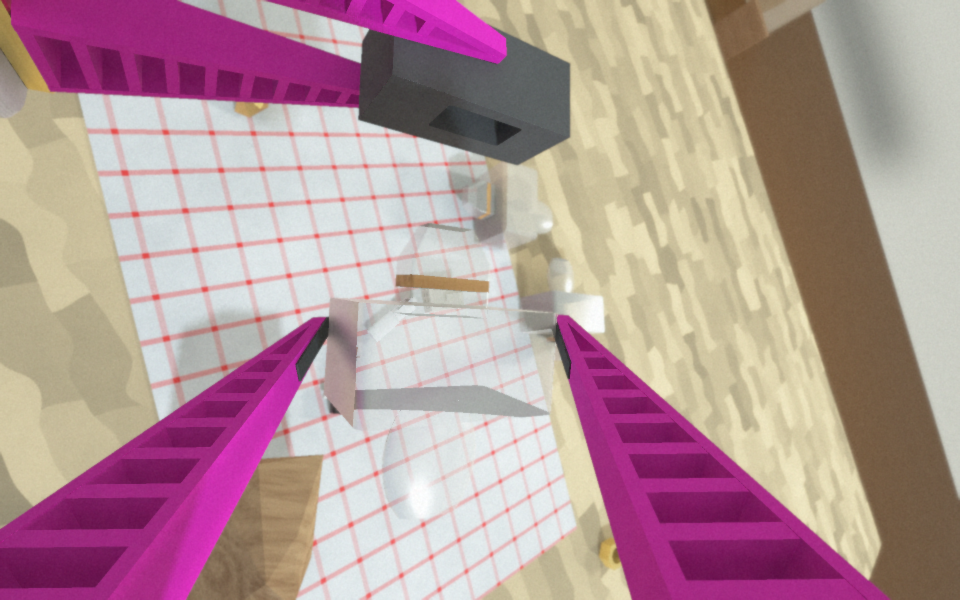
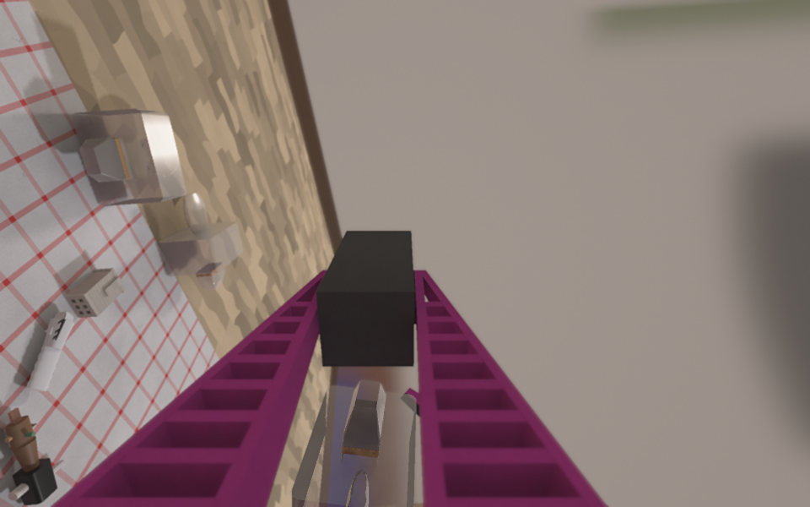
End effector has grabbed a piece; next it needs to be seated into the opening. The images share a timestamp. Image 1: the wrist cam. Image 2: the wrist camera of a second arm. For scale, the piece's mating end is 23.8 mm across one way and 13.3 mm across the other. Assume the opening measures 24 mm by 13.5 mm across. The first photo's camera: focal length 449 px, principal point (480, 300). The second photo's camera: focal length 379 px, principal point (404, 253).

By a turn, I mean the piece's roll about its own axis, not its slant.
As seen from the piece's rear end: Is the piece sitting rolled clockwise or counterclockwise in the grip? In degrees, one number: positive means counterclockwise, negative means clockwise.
-29

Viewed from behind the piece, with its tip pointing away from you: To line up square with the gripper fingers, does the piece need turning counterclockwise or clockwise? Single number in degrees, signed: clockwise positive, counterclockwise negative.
-29

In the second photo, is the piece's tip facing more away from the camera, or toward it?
toward
